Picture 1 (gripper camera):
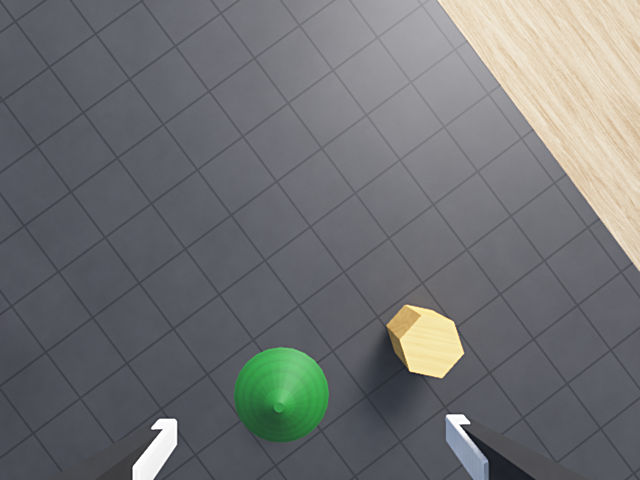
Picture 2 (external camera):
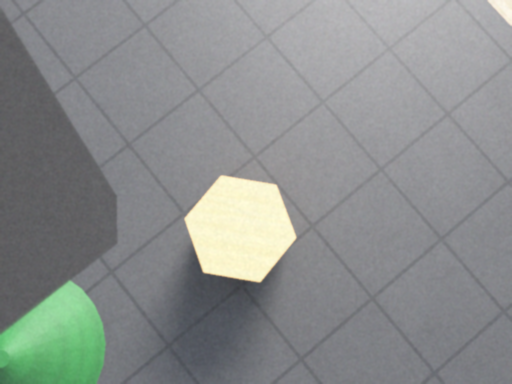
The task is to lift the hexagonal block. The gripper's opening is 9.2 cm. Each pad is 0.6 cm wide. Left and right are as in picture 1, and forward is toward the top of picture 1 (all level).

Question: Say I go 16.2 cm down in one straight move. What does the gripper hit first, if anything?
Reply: The hexagonal block
